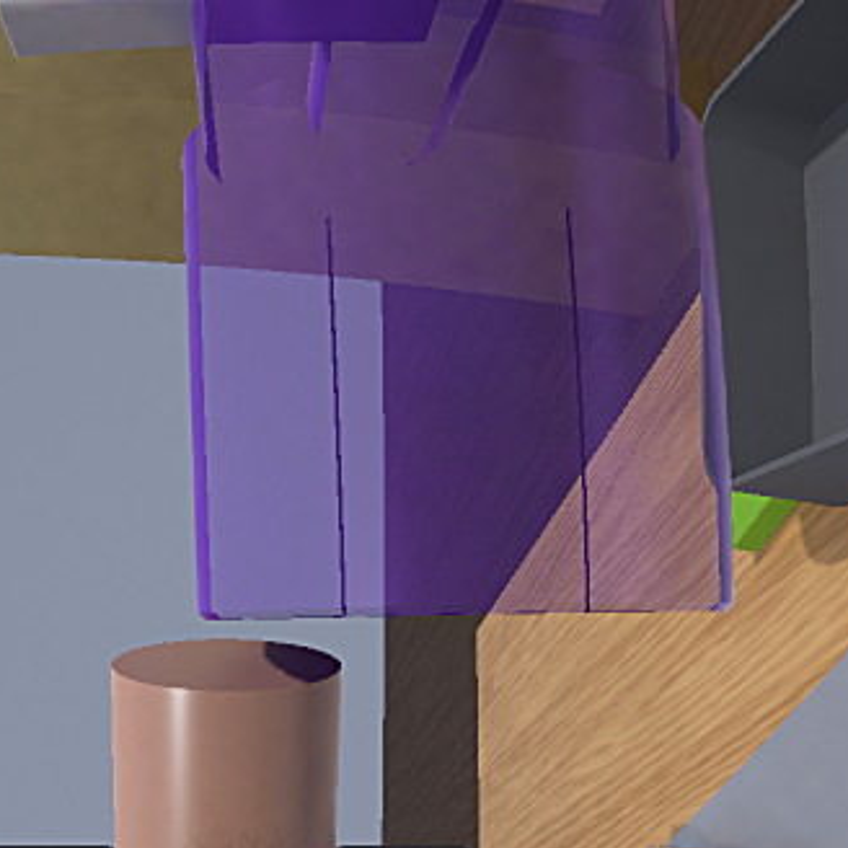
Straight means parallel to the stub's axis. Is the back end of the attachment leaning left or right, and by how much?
Left, 3°
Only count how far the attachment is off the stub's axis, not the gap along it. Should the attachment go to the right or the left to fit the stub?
It should go to the left.
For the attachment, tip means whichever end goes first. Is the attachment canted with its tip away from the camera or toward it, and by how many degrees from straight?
Tip toward the camera, 11°
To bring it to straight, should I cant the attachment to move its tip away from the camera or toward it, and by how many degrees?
Tip away from the camera, 11°
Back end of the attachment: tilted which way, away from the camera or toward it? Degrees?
Away from the camera, 11°
